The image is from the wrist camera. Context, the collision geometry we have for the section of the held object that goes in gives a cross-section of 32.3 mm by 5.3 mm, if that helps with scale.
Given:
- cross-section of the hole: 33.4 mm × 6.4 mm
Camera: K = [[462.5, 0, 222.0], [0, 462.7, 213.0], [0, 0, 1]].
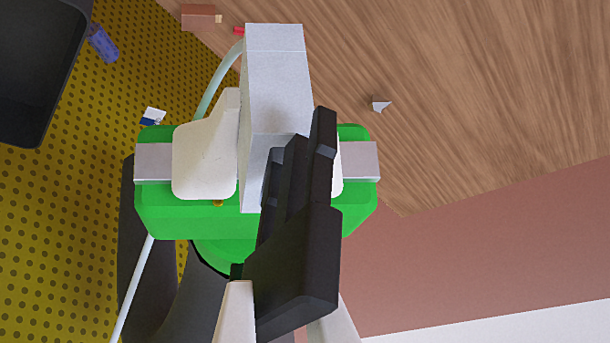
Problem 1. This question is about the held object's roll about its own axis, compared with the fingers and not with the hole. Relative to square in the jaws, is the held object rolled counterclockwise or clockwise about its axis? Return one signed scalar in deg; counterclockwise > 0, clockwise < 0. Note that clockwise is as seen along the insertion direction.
-20

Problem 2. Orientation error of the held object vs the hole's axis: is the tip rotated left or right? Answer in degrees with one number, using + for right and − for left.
10

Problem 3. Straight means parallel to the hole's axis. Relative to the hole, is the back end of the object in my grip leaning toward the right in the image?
No

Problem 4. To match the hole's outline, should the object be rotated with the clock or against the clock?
against

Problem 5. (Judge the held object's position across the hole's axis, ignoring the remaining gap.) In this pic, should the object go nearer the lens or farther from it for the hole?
Farther

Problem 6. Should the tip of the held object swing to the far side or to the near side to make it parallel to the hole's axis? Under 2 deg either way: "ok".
near side
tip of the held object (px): (299, 142)
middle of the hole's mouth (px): (273, 179)
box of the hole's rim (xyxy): [257, 146, 293, 205]
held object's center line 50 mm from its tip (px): (278, 320)
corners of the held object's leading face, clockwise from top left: (319, 104), (338, 112), (283, 172), (267, 166)
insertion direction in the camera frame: [-0.02, -0.88, 0.47]
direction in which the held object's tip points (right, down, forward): [0.18, -0.84, 0.51]

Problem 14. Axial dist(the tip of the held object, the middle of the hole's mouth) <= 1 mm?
yes
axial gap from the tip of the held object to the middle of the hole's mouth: 0.9 mm
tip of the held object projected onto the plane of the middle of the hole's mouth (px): (299, 139)
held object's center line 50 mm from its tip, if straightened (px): (321, 327)
